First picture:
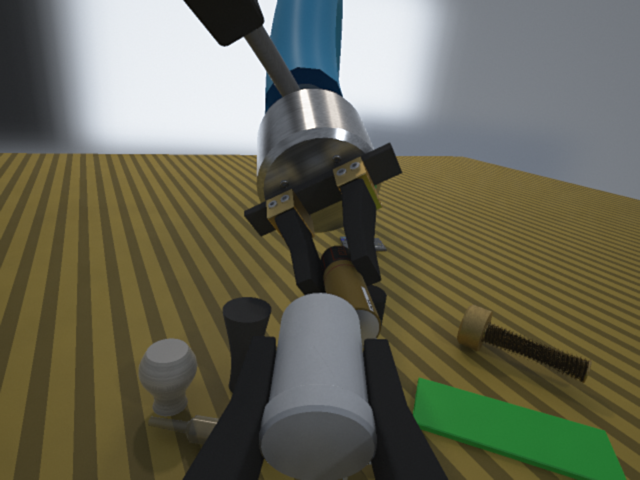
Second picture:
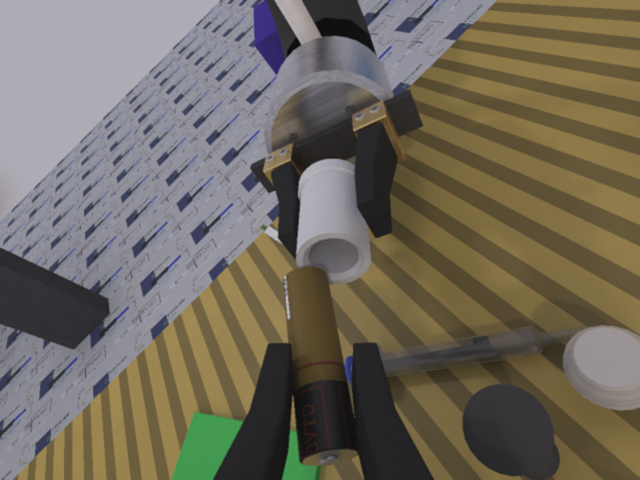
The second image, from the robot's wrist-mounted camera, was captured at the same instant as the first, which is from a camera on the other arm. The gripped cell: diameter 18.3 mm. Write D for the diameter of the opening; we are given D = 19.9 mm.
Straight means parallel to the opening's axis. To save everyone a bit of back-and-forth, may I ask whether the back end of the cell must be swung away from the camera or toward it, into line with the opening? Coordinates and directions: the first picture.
Toward

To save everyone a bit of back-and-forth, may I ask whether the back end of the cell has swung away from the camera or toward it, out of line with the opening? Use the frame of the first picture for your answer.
Away

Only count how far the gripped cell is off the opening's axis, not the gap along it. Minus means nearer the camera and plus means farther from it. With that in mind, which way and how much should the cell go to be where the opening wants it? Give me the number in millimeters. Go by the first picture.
-4.2 mm

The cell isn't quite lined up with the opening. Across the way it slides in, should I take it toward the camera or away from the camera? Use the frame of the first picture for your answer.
toward

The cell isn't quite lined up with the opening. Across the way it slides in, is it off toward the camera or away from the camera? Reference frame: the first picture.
away

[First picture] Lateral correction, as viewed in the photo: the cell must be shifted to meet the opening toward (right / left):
Left

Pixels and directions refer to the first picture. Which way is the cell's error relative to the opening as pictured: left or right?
Right

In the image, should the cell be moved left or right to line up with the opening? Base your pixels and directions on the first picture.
Left

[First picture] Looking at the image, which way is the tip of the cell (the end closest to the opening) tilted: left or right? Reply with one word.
right

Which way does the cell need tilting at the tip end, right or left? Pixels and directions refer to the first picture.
Left
